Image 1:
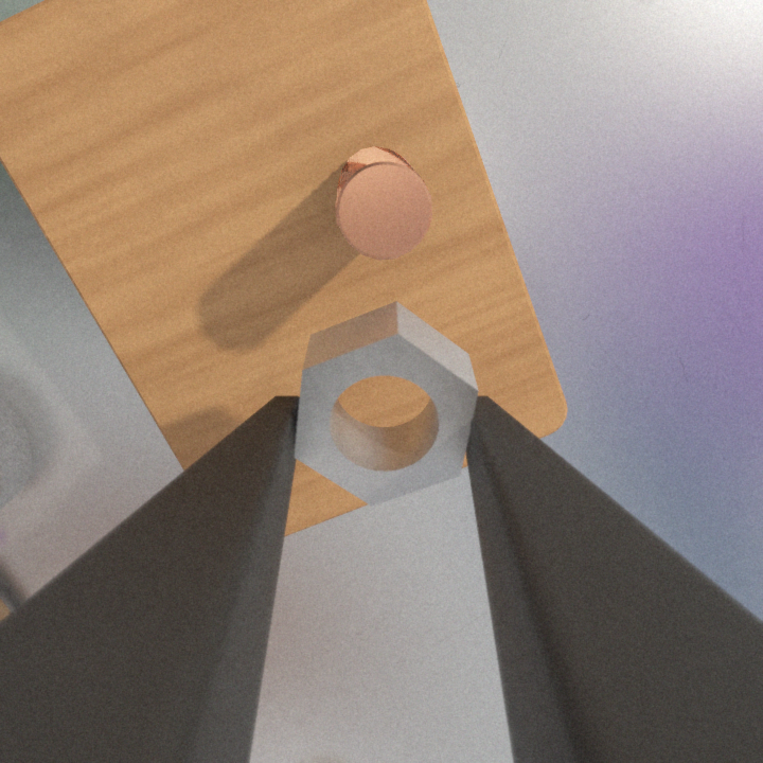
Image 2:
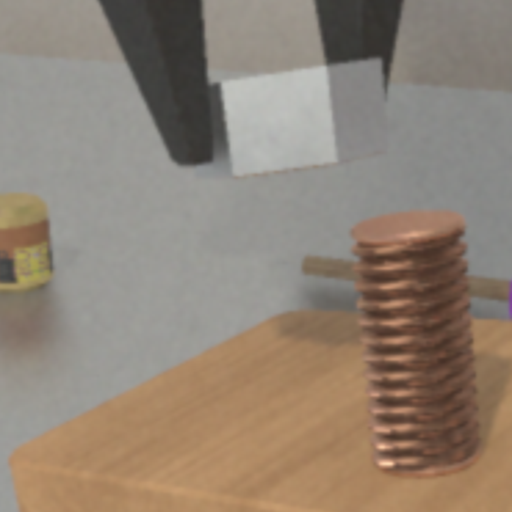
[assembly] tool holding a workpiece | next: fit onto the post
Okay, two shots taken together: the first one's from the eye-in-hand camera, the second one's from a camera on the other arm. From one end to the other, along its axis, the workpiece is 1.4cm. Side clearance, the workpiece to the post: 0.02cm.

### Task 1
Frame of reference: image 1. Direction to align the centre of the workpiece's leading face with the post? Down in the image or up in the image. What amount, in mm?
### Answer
27 mm up
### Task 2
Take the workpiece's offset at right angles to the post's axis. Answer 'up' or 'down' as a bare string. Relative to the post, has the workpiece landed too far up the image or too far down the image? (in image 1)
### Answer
down
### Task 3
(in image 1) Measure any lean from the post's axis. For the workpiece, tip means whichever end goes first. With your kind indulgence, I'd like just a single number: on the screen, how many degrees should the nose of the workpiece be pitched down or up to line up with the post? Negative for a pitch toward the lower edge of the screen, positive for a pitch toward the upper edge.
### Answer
-5°
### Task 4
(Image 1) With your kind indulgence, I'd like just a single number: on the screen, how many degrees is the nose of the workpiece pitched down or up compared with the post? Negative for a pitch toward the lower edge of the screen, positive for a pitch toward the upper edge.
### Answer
+5°
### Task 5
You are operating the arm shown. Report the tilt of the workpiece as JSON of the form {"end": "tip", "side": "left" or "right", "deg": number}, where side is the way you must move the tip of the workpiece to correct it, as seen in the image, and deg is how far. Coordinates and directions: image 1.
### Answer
{"end": "tip", "side": "left", "deg": 3}
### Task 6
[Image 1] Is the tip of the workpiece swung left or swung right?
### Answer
It's swung right.
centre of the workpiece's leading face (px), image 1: [383, 384]
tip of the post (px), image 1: [384, 211]
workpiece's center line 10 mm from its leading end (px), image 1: [384, 413]
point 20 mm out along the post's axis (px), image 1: [391, 234]
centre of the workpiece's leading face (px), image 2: [291, 165]
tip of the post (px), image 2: [406, 222]
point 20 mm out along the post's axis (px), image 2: [393, 71]
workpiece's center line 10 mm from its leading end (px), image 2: [283, 97]
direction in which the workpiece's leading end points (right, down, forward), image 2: [0.15, 0.96, 0.26]
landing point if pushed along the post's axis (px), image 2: [296, 205]
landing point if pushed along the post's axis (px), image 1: [382, 371]
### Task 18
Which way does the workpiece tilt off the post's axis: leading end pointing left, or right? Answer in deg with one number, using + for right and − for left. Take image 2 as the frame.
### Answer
1
